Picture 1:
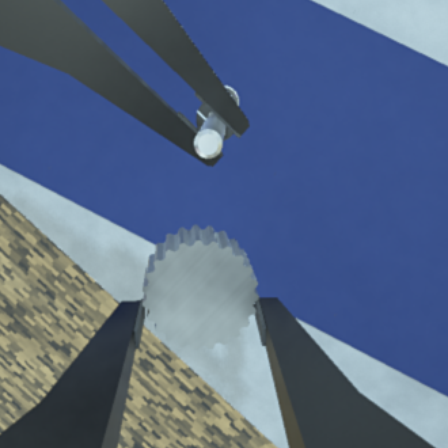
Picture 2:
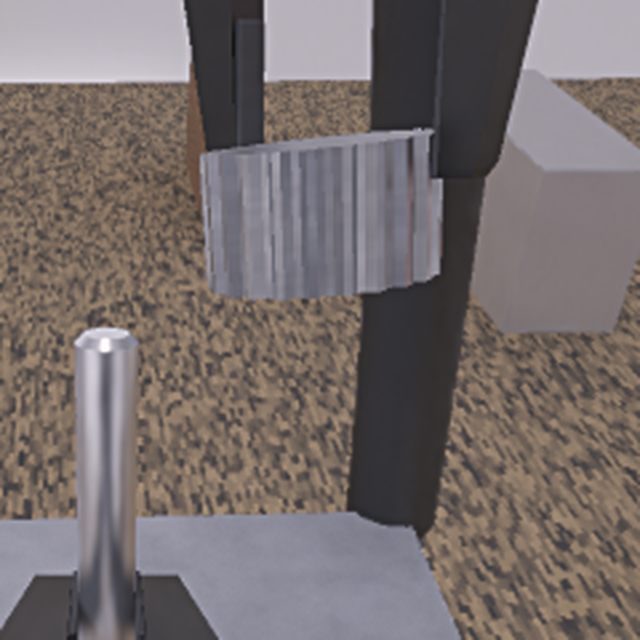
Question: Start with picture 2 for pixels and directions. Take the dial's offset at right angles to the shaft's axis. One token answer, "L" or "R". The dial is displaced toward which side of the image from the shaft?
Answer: R
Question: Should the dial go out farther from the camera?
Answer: No
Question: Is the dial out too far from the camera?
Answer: Yes
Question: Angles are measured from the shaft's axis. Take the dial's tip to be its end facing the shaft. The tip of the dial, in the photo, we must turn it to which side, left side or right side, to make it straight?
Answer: left
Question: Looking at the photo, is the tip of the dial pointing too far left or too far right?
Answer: It's pointing too far right.
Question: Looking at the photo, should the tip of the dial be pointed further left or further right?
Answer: It should be pointed further left.
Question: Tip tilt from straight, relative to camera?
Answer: 2° toward the camera.
